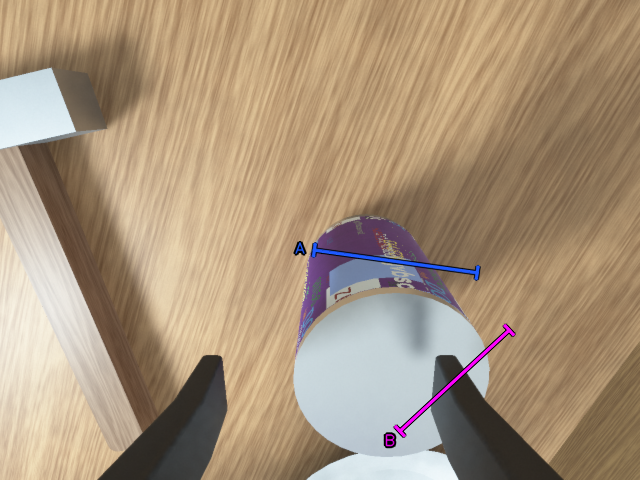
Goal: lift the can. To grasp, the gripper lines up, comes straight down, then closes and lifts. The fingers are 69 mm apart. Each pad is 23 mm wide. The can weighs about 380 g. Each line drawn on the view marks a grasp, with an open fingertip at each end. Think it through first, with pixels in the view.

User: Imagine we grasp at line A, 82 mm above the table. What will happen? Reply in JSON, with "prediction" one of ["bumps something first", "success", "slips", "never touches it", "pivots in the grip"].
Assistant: Open fingertips: [314, 250] and [477, 272]
Way in: clear.
The fingers overlap it by 28 mm from their tips.
They meet a corner or a slope.
That's too steep for friction to hold.
Answer: {"prediction": "slips"}
